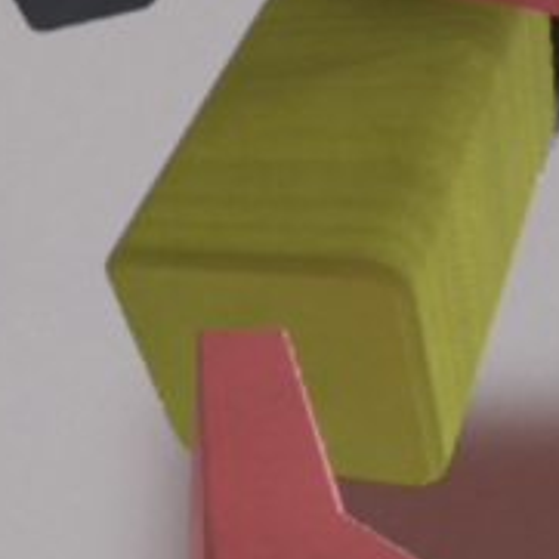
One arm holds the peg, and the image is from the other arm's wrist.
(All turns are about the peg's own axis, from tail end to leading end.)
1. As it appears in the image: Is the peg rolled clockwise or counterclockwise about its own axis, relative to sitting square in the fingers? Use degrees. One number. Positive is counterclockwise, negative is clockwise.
19
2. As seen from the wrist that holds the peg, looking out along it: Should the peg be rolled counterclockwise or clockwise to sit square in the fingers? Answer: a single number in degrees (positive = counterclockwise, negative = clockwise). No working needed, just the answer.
19
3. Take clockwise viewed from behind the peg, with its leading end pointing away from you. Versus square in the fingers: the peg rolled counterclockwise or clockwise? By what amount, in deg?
Clockwise, 19°
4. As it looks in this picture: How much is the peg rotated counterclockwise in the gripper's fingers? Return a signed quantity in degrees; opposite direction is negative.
19
